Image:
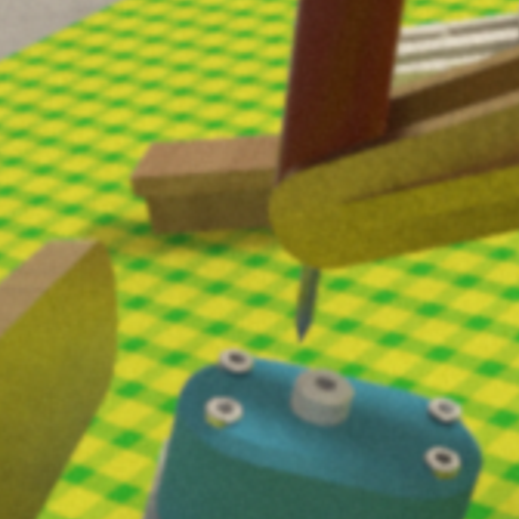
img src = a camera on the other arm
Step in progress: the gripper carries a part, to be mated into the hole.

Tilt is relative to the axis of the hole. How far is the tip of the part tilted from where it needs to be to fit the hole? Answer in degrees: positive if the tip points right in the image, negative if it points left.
+5°
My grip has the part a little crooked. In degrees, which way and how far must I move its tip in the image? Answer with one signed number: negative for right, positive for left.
5°
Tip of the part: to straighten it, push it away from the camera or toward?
Toward
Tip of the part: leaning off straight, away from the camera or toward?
Away
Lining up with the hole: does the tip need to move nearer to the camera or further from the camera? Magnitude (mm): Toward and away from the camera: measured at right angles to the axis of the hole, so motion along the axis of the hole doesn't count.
2.2 mm nearer
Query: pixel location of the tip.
(300, 342)
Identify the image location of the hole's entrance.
(325, 383)
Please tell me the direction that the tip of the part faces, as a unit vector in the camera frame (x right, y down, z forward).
[-0.19, 0.81, 0.56]
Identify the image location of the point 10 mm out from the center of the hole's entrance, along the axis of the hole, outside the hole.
(345, 313)
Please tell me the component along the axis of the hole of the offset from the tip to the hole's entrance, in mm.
3.2
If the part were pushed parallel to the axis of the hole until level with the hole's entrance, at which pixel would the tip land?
(294, 364)
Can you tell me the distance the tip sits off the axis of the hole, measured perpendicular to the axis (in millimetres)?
4.6
